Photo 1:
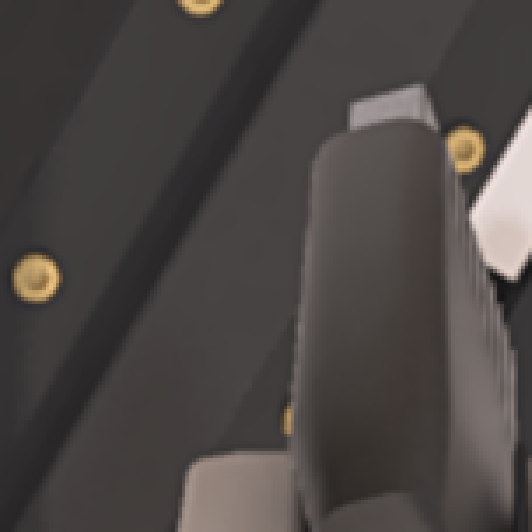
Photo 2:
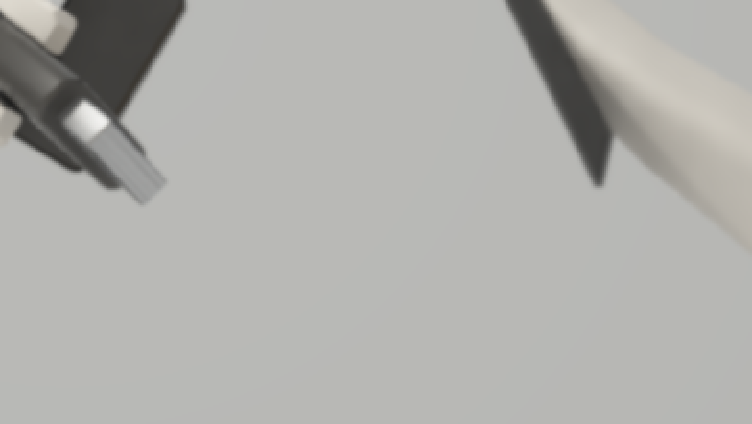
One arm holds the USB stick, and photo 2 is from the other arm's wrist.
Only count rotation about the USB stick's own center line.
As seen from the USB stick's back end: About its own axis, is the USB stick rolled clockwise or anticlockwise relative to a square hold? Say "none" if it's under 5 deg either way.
anticlockwise
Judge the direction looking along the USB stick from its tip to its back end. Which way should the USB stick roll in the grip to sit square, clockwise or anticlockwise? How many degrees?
16.8 deg anticlockwise
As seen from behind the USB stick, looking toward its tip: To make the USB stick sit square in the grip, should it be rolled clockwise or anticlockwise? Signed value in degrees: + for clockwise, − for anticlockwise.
16.8
